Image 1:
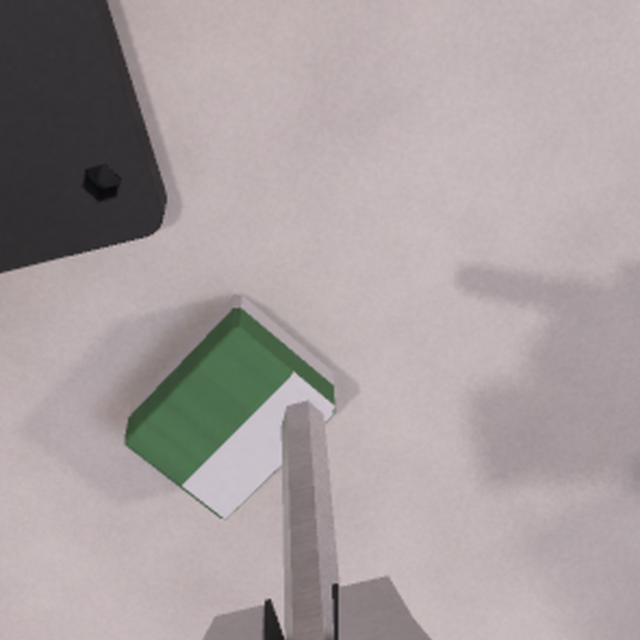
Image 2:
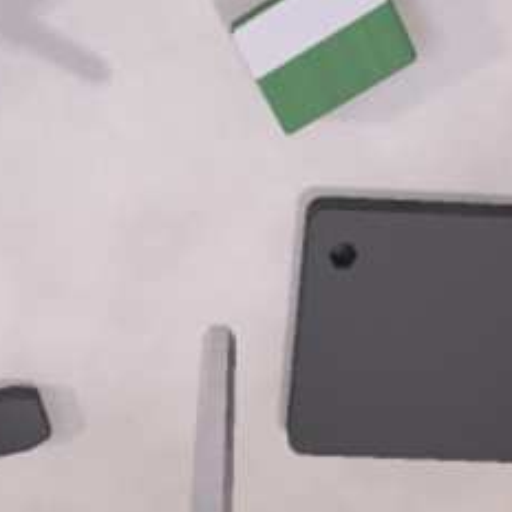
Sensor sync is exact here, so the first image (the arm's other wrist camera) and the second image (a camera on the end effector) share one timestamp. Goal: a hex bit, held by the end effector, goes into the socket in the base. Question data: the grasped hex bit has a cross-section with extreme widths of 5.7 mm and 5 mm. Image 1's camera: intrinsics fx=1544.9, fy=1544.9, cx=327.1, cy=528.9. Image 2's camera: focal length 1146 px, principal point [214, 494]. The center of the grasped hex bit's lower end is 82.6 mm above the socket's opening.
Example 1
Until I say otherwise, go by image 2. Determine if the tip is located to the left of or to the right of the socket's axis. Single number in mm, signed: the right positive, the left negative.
-27.1
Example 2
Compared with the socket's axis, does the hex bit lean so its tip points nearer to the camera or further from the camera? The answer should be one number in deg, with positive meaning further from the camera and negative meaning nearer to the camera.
-5.1
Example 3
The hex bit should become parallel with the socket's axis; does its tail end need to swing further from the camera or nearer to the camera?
Nearer
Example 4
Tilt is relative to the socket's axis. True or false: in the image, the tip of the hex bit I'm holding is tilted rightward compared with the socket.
True
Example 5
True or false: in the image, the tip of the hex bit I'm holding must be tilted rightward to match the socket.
False
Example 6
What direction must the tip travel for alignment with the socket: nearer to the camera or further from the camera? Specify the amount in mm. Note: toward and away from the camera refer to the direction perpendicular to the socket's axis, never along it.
21.5 mm further
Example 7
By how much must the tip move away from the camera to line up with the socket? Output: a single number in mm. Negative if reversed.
21.5
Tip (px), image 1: [302, 419]
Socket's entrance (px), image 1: [101, 183]
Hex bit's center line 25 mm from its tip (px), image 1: [306, 495]
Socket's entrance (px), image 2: [343, 256]
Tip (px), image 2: [219, 337]
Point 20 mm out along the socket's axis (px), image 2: [354, 286]
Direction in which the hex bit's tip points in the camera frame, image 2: [0.02, -0.59, 0.81]
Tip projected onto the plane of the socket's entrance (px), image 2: [210, 196]
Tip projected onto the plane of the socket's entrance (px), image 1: [299, 208]
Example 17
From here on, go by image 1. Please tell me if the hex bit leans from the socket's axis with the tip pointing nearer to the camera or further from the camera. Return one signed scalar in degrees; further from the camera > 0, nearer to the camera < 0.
6.4
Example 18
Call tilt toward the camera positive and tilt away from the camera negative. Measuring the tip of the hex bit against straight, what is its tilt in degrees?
-6.4°
